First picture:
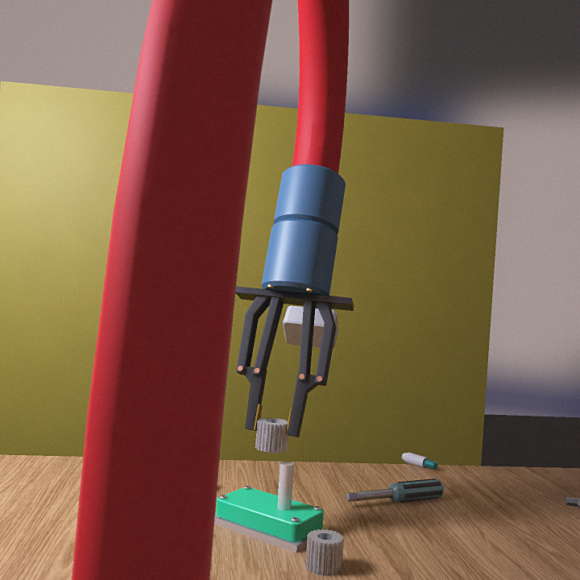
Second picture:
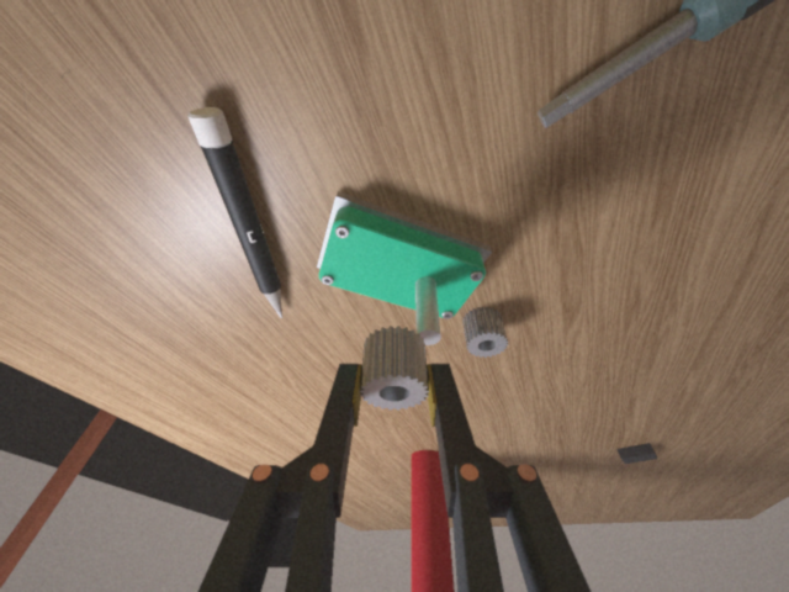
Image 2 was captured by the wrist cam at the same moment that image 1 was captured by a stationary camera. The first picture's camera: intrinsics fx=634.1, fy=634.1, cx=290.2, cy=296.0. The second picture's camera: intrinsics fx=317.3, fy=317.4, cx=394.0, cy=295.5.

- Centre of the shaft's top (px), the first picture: x=286, y=463
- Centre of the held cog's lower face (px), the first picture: x=270, y=448
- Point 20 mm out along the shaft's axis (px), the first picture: x=288, y=439
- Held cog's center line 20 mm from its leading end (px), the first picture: x=273, y=424
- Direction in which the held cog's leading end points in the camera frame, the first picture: [-0.09, 1.00, 0.03]
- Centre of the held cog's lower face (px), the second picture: x=394, y=345
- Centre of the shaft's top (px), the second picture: x=428, y=337
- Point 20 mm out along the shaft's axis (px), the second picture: x=430, y=375
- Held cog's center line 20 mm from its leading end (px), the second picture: x=394, y=386
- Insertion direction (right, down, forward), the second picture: [0.04, -0.70, 0.71]
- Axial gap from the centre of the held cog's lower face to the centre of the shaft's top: 9.1 mm
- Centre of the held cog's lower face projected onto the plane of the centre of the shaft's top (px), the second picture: x=395, y=329
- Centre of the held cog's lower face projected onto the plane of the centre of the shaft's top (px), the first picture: x=270, y=459
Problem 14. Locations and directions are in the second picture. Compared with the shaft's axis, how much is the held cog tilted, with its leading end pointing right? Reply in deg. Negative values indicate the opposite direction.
-2
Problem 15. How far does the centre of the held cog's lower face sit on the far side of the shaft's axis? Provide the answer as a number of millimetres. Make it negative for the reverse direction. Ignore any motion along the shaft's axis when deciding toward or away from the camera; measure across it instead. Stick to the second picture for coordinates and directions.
-6.2
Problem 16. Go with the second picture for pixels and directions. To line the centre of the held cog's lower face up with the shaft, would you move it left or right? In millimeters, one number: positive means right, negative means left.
+15.4
